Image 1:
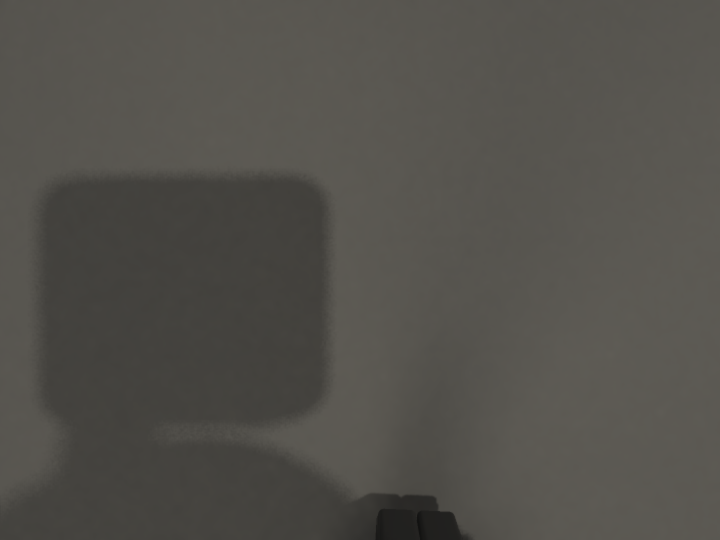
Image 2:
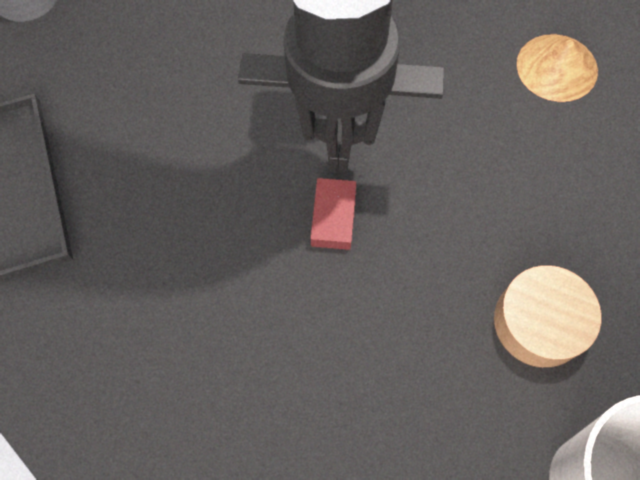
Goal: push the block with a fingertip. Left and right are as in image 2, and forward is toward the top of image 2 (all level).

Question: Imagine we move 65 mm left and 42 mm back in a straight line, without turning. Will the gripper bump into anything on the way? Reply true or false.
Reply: true
